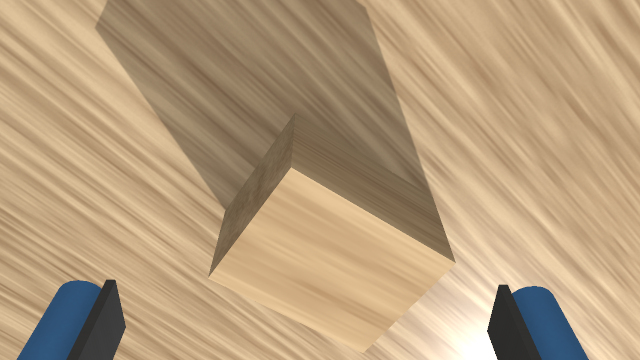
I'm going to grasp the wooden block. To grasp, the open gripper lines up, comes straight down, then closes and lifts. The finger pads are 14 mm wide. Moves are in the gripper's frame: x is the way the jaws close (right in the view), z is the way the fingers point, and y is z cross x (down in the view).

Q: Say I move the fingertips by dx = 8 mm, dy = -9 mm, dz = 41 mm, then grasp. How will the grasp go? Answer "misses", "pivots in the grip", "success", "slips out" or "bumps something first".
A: slips out
